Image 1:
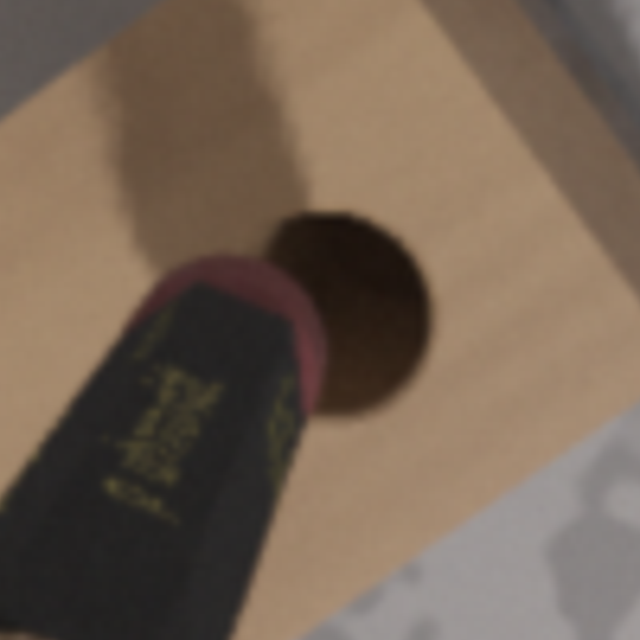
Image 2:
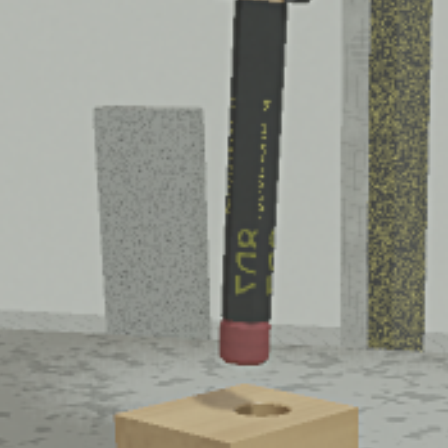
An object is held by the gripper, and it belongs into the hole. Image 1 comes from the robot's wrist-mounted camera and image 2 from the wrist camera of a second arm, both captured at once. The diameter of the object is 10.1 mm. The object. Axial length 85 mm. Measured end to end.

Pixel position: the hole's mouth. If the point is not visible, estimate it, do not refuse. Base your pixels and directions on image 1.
[326, 315]
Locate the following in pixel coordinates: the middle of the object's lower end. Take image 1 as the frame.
[228, 348]
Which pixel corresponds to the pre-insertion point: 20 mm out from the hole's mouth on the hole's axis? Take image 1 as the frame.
[267, 388]
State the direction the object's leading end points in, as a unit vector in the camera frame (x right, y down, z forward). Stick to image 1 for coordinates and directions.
[0.05, -0.11, 0.99]
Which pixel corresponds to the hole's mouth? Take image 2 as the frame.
[262, 409]
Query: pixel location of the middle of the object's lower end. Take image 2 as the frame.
[243, 361]
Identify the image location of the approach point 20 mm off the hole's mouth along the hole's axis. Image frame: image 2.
[260, 309]
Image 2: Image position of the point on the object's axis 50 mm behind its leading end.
[256, 95]
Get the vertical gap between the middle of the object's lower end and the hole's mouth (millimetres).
9.9 mm
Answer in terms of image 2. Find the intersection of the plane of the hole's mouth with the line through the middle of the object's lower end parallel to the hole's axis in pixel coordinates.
[244, 410]
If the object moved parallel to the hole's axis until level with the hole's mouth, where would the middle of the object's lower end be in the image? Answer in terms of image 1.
[259, 314]
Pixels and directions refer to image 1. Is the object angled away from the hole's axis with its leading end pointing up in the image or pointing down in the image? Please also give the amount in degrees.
Up, 0.1°
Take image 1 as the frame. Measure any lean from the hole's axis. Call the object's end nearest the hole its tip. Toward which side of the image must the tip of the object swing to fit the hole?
Right
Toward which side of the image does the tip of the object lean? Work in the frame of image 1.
Left
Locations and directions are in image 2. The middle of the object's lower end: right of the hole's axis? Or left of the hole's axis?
Left
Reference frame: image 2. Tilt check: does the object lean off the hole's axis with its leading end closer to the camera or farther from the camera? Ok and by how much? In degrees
Closer, 0.6°
